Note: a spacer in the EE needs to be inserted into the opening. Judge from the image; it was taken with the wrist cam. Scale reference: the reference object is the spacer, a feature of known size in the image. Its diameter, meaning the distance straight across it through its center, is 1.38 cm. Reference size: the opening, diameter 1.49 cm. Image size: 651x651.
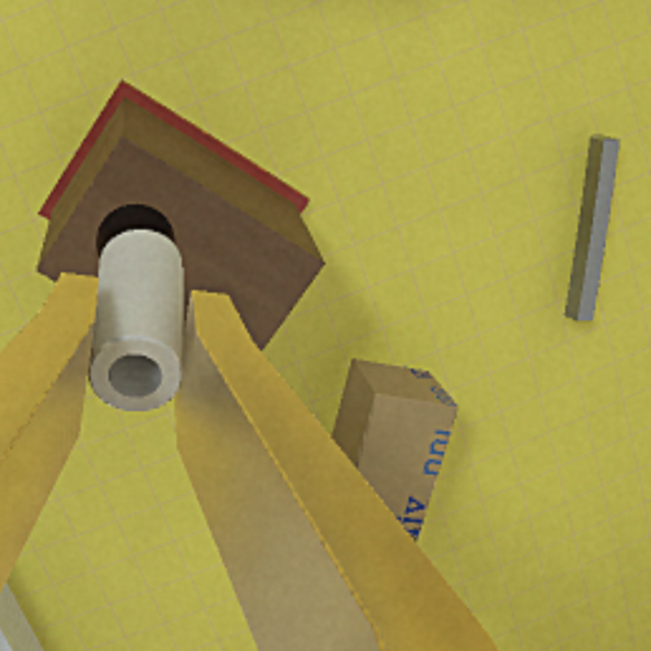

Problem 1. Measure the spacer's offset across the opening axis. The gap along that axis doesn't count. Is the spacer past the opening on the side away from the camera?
No
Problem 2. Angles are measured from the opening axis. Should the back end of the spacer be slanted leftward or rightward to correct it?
It should be slanted rightward.
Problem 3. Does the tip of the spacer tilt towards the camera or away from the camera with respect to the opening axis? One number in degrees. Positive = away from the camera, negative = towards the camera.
-13
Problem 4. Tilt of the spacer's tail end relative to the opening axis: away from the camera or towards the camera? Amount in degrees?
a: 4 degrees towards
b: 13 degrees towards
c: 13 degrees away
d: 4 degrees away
c
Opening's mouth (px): (135, 241)
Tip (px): (140, 265)
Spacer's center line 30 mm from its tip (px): (135, 373)
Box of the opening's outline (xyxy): [96, 203, 175, 279]
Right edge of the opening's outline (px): (175, 241)
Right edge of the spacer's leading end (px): (182, 266)
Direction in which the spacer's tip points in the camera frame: [0.04, -0.55, 0.83]
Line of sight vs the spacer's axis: 31 degrees
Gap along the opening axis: 23.6 mm
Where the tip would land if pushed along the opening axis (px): (140, 226)
